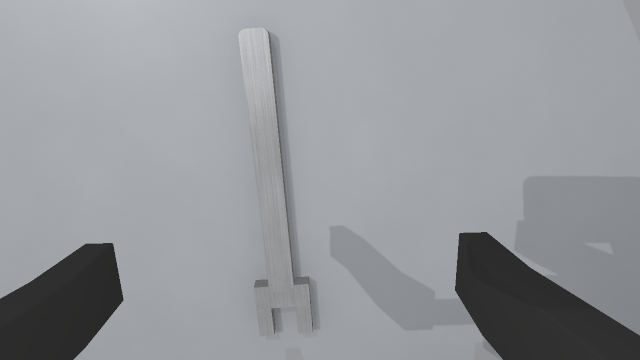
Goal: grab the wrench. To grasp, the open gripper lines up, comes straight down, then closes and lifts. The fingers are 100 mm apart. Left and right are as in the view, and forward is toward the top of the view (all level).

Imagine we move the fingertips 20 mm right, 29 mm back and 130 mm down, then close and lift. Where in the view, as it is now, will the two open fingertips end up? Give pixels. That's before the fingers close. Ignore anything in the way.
[254, 209] and [415, 204]

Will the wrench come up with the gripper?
Yes.

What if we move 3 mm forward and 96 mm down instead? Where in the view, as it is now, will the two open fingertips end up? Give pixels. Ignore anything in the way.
[203, 175] and [396, 169]

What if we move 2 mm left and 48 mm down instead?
[167, 213] and [412, 206]
